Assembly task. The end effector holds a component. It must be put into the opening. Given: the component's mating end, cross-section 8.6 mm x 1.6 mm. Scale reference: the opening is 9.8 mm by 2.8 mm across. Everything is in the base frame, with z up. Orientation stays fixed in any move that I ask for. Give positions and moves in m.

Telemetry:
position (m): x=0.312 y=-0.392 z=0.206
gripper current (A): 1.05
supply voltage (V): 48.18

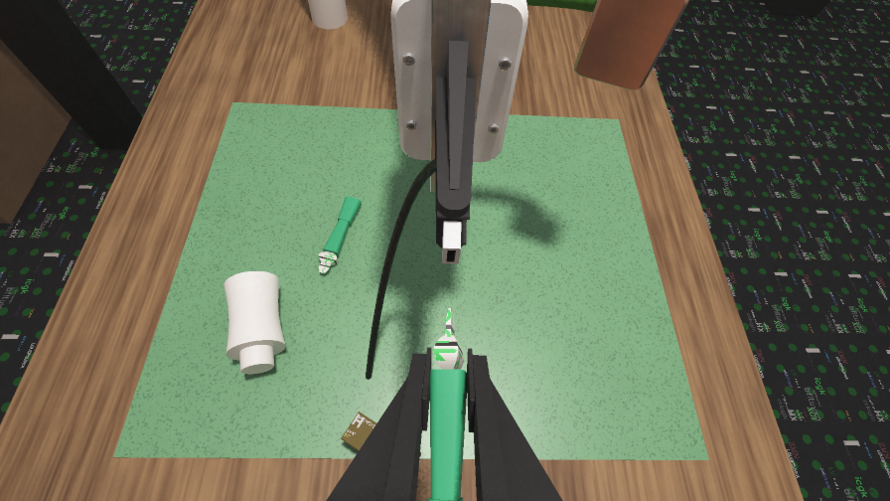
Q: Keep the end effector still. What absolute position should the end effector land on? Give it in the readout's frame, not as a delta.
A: x=0.312 y=-0.392 z=0.206
